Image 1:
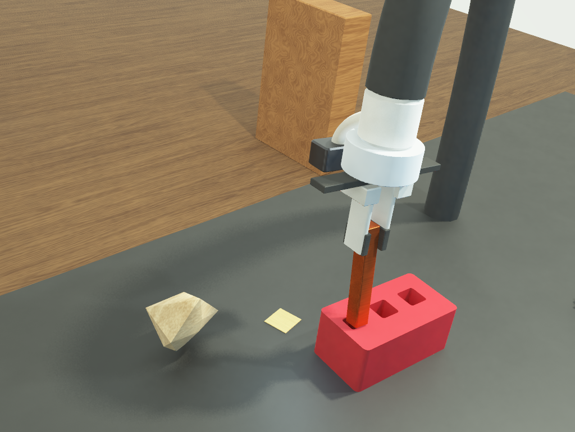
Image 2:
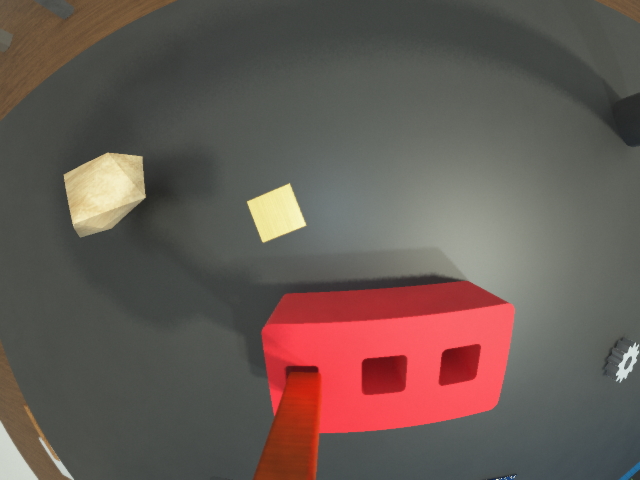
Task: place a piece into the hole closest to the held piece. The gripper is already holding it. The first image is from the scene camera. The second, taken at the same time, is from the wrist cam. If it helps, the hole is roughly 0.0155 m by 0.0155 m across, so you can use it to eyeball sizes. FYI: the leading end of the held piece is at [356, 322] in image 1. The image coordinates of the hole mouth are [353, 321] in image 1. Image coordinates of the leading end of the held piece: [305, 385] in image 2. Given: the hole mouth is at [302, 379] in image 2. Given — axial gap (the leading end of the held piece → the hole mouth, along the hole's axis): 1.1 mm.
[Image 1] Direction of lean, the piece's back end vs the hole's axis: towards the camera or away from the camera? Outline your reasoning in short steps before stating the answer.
If it were straight, the piece would be seen about 51° from end-on
It's seen about 57° from end-on
Its back end leans 57 - 51 = 6° away from the camera, so its tip points towards the camera
Answer: Away
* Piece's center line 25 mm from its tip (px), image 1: [359, 298]
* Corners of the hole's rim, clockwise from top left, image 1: [341, 319], [354, 314], [365, 323], [352, 329]
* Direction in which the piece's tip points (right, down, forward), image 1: [-0.06, 0.90, 0.42]
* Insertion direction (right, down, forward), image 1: [-0.11, 0.85, 0.51]
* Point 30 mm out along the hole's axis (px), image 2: [294, 419]
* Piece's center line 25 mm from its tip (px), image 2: [300, 413]
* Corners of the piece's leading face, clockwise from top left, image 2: [288, 371], [321, 372], [321, 399], [290, 398]
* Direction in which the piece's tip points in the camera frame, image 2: [0.04, 0.05, 1.00]
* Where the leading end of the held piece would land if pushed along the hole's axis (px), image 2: [305, 384]
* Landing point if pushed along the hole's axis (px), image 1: [356, 323]
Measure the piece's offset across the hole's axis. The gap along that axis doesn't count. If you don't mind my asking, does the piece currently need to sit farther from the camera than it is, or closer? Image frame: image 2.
closer
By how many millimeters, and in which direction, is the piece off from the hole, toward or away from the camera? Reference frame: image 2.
2.4 mm away from the camera
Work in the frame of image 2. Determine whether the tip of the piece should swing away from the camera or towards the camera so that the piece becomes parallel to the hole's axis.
Towards
